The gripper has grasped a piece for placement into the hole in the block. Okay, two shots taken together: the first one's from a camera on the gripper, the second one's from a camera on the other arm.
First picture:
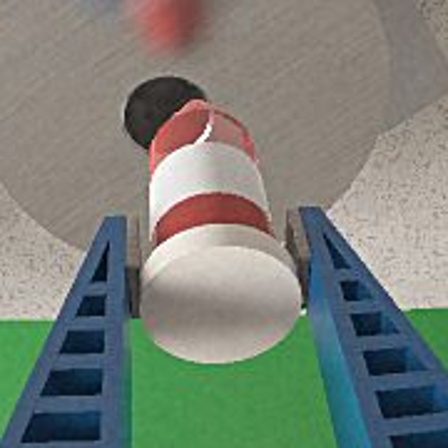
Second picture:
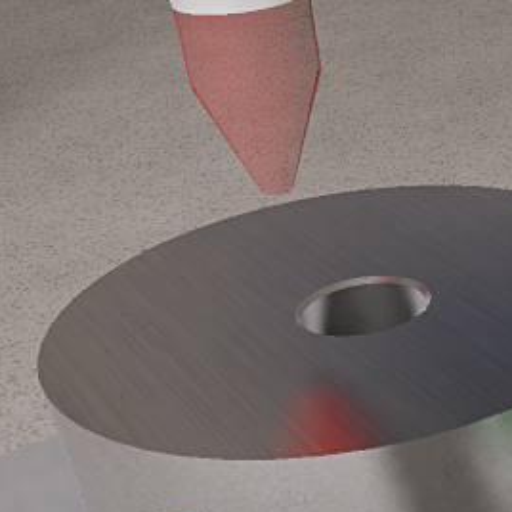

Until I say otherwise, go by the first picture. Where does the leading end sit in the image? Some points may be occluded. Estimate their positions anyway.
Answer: (196, 109)
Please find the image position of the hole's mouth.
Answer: (166, 118)
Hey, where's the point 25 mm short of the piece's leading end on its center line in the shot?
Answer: (202, 159)
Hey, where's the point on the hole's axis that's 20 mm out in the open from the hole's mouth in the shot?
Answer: (170, 151)
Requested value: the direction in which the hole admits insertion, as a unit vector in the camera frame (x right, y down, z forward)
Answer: [-0.13, -0.56, 0.82]
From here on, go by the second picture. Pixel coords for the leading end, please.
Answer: (277, 189)
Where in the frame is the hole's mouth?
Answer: (362, 304)
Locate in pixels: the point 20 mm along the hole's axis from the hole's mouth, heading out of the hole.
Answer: (346, 213)
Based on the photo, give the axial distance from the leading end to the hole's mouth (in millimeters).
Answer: 23.6
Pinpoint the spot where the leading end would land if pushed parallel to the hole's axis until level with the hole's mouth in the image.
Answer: (299, 295)
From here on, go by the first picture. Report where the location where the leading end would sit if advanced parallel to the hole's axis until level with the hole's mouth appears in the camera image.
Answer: (189, 73)
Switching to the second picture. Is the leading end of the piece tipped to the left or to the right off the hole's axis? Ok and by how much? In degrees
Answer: 1 deg left
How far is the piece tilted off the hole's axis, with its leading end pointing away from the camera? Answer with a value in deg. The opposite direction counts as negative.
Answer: +2
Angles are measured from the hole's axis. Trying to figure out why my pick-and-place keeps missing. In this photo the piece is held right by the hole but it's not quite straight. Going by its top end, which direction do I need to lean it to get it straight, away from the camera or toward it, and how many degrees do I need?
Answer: Away from the camera, 2°
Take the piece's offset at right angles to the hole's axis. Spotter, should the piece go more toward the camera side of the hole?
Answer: Yes
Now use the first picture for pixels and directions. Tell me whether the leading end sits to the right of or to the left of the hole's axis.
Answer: Right
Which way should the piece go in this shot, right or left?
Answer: It should go left.
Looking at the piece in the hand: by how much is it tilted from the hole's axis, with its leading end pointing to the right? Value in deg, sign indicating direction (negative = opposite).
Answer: +2
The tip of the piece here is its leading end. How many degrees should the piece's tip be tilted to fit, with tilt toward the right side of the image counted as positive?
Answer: -2°
